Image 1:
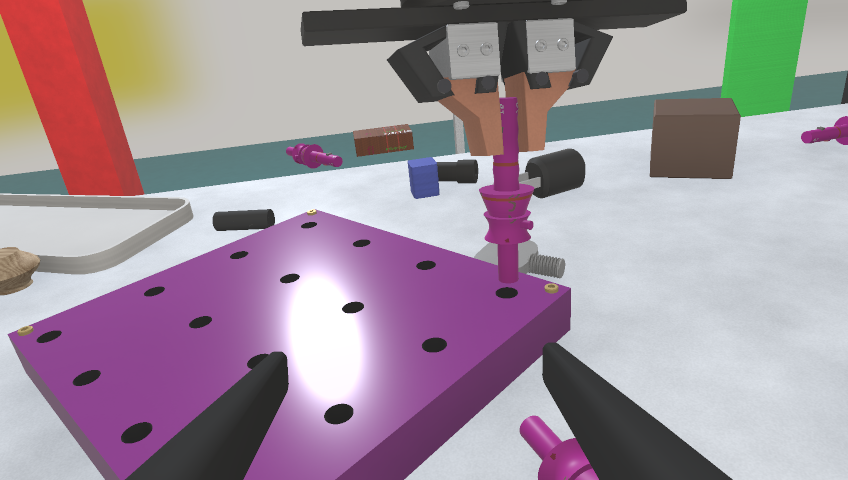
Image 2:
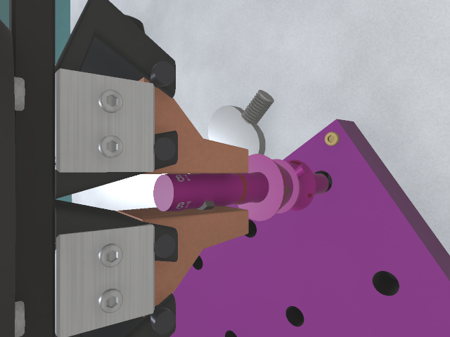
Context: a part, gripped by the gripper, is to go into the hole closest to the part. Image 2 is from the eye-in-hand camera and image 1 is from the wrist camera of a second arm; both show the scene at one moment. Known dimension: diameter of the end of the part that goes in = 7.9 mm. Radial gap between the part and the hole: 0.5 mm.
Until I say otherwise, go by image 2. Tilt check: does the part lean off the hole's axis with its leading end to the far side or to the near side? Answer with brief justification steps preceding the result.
Leading end at (319, 183)
50 mm back along its center line: (222, 189)
If it were straight, that would be at (239, 202)
The difference has a component of 14.9 px to the far side
At about 2.85 px/mm, that's 14.9 / 2.85 = 5.2 mm
Its back end leans asin(5.2 / 50) = 6° that way, so its leading end points to the near side
Answer: near side
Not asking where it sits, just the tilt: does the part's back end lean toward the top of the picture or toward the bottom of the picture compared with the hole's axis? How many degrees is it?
up, 5°
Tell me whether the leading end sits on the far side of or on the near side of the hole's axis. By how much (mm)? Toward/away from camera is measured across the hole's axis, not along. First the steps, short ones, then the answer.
Image 2: leading end at (319, 183), hole at (321, 181)
Image 1: leading end at (508, 279), hole at (506, 292)
Let g be the gap along the axis, d the offset away from image 2's camera, and s the offset downward in image 2
s ≈ 0.5 mm
In image 2 it looks 0.7 mm out along the axis: 0.41 g + 0.91 d = 0.7
In image 1 it looks 5.0 mm out along the axis: 0.86 g + 0.42 d - 0.29 s = 5.0
Solving: g = 7.2 mm, d = -2.5 mm
Answer: near side, 2.5 mm
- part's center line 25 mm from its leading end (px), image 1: (507, 217)
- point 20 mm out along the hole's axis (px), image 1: (504, 247)
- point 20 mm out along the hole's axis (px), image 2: (297, 187)
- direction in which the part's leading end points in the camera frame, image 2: [0.74, 0.00, 0.68]
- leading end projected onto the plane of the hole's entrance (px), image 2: (327, 181)
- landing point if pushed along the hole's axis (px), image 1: (509, 295)
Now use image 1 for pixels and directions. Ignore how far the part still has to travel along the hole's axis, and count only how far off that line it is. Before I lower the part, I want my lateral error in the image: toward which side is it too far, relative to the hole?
The right.
